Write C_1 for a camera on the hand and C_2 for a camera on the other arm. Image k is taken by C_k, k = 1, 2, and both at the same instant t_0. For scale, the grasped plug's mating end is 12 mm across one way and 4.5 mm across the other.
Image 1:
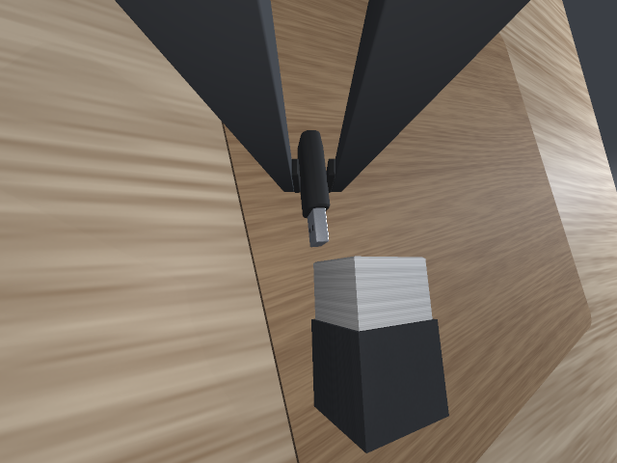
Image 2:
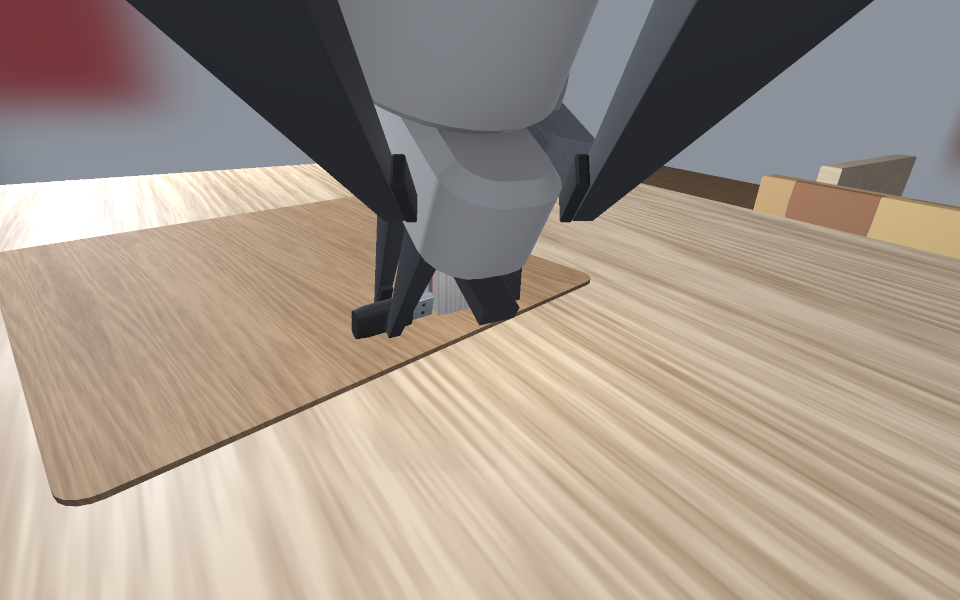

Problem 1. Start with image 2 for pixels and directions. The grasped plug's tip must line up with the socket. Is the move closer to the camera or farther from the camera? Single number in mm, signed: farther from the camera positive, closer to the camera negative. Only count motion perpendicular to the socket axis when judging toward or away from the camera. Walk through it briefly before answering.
Image 2: leading end at (431, 303), socket at (430, 284)
Image 1: leading end at (319, 244), socket at (353, 259)
Let g be the gap along the axis, d the offset away from image 2's camera, and s the offset downward in image 2
s ≈ 9.3 mm
In image 2 it looks 1.6 mm out along the axis: 0.91 g + 0.41 d - 0.01 s = 1.6
In image 1 it looks 5.8 mm out along the axis: 1.0 g - 0.06 d - 0.03 s = 5.8
Solving: g = 5.6 mm, d = -8.3 mm
So: 8.3
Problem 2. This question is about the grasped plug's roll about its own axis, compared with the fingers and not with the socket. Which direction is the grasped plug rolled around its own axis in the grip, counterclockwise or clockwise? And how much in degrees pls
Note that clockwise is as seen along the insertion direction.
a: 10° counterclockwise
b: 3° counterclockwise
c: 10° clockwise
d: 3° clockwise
a
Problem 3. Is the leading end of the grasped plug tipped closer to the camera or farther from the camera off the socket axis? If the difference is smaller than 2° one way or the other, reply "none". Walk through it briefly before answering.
If it were straight, the grasped plug would be seen about 66° from end-on
It's seen about 65° from end-on
Its rear end leans 66 - 65 = 1° closer to the camera, so its leading end points farther from the camera
So: none
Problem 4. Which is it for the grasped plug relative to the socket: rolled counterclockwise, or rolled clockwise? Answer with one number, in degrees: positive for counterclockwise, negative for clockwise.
-17
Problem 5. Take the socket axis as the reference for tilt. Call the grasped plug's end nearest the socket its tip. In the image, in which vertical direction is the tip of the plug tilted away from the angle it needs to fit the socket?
Up
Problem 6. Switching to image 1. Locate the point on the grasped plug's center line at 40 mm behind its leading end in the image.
(308, 143)
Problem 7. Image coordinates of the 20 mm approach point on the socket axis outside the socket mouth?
(350, 206)
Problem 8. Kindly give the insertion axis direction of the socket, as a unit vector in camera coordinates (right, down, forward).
[0.03, 0.98, -0.18]
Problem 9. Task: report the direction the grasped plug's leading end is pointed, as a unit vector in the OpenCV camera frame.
[0.10, 0.98, -0.19]
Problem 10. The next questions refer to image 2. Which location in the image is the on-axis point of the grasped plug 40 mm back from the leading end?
(356, 324)
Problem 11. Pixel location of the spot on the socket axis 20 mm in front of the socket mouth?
(395, 291)
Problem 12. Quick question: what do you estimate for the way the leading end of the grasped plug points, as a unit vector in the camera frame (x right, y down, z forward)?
[0.82, -0.25, 0.51]
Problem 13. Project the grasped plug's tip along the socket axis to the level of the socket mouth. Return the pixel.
(440, 301)
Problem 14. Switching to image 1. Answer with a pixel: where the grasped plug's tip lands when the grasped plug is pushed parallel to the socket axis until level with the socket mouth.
(319, 260)
